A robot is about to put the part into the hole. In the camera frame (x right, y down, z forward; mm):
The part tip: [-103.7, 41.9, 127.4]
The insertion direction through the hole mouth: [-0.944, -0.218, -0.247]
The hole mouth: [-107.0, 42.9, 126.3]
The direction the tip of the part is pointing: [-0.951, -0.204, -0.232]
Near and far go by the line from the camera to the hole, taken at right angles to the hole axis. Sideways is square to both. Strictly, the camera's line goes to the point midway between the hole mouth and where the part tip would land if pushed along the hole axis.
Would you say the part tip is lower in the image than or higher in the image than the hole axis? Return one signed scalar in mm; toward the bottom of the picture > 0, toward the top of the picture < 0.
-2
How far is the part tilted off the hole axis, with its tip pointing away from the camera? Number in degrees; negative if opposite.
1
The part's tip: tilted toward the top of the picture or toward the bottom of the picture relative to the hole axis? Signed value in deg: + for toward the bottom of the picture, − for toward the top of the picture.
0
